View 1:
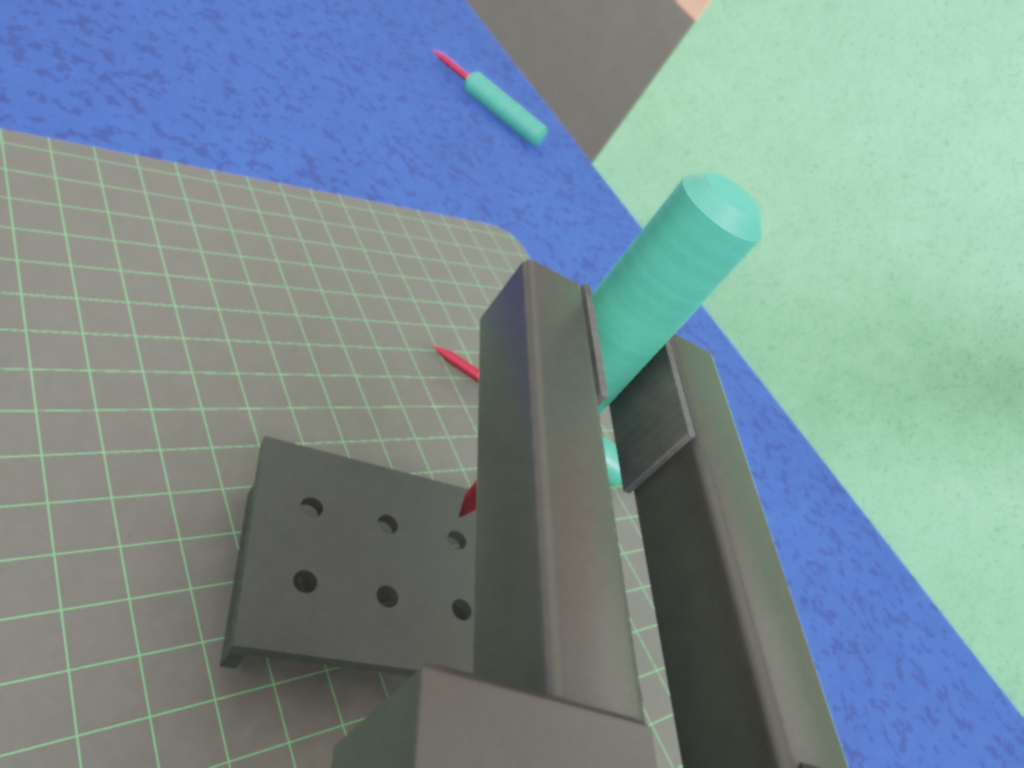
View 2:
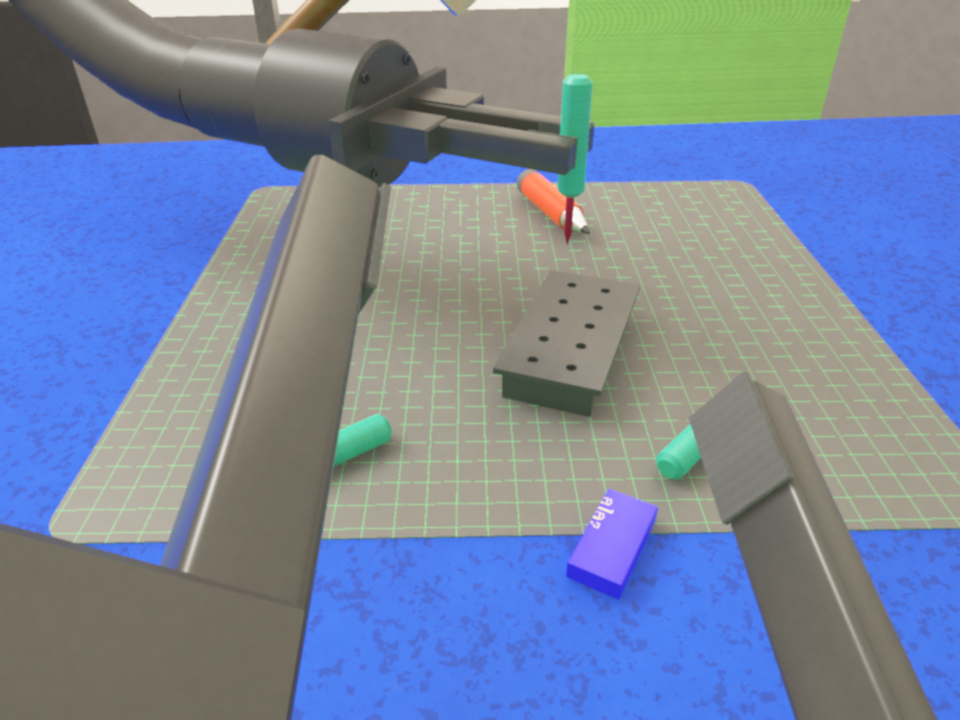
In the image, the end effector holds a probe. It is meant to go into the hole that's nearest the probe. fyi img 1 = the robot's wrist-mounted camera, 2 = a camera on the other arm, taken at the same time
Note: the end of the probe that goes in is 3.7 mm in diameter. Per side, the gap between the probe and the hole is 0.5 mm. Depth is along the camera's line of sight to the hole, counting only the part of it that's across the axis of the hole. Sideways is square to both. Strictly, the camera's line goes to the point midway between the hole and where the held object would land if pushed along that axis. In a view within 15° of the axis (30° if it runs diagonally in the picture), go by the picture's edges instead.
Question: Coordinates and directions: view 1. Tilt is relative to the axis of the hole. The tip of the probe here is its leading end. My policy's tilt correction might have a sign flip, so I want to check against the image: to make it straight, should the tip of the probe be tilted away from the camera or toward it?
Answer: The tip should be tilted toward the camera.
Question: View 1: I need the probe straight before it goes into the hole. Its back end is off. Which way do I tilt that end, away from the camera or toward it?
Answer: Away from the camera.
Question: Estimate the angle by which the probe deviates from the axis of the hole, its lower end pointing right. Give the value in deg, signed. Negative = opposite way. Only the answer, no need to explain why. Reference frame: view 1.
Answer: 1
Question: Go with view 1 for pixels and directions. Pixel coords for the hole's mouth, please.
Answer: (387, 596)
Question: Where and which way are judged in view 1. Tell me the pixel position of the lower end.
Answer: (460, 516)
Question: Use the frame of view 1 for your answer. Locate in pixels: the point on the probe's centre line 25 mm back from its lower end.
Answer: (531, 431)
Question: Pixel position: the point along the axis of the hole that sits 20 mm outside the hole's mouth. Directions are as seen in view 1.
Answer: (433, 545)
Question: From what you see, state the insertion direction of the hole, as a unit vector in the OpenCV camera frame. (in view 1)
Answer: [-0.52, 0.63, 0.58]
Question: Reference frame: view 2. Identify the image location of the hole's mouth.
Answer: (563, 301)
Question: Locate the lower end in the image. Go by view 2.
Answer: (567, 244)
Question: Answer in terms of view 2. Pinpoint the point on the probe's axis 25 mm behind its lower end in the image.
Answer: (570, 191)
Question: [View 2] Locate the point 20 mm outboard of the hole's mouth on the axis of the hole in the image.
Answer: (565, 264)
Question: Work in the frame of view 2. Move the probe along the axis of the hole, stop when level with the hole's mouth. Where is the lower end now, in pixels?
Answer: (563, 301)
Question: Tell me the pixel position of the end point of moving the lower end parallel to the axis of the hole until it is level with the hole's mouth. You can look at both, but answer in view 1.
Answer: (387, 596)
